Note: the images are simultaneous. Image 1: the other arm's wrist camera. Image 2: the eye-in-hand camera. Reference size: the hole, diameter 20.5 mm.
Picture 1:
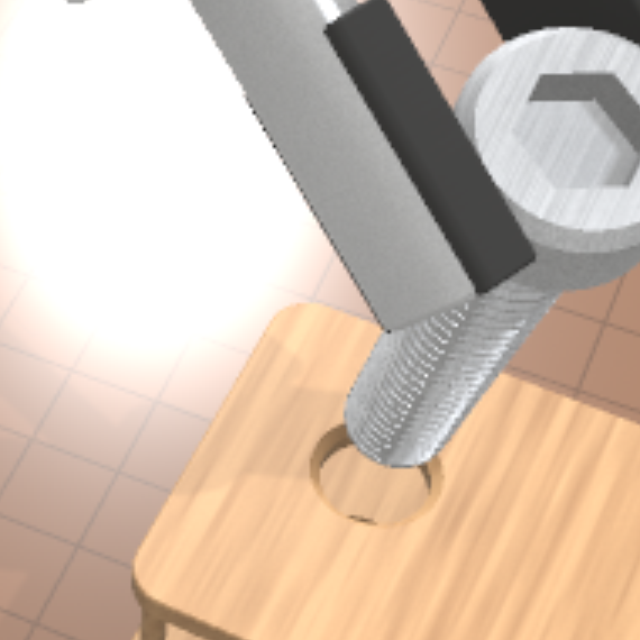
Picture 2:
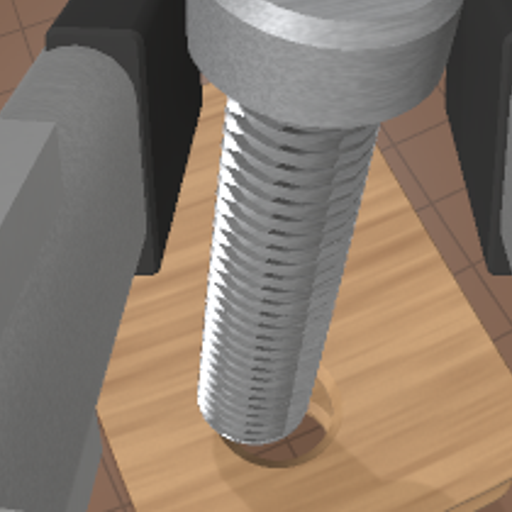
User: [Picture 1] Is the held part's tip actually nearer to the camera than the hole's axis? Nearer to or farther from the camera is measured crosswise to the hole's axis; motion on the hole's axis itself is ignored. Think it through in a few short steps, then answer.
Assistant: Picture 1: tip at (397, 418), hole at (376, 471)
Picture 2: tip at (252, 400), hole at (277, 408)
Let g be the gap along the axis, d the offset away from picture 1's camera, and s the offset to the right in picture 1
s ≈ 1.0 mm
In picture 1 it looks 10.1 mm out along the axis: 0.57 g + 0.82 d = 10.1
In picture 2 it looks -4.3 mm across the axis (right is positive): -0.91 d - 0.42 s = -4.3
Solving: g = 11.6 mm, d = 4.3 mm
=> no
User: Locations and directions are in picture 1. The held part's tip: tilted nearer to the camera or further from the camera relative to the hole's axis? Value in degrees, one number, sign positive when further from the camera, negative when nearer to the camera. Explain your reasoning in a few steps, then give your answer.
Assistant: If it were straight, the held part would be seen about 37° from end-on
It's seen about 24° from end-on
Its tail end leans 37 - 24 = 13° nearer to the camera, so its tip points further from the camera
=> +13
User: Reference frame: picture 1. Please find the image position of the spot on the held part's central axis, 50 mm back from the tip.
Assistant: (470, 304)
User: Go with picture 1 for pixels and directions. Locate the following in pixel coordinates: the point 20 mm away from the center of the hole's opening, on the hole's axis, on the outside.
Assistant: (393, 407)
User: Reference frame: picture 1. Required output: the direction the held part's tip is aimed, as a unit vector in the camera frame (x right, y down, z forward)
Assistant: [0.00, 0.26, 0.97]
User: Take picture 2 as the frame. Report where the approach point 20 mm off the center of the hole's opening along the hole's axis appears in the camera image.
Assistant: (273, 380)
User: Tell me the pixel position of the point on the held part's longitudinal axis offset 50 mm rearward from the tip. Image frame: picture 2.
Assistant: (281, 237)
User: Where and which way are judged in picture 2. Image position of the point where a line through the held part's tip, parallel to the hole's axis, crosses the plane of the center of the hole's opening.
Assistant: (255, 415)
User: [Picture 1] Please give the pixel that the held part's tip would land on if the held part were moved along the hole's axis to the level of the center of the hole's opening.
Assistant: (386, 455)
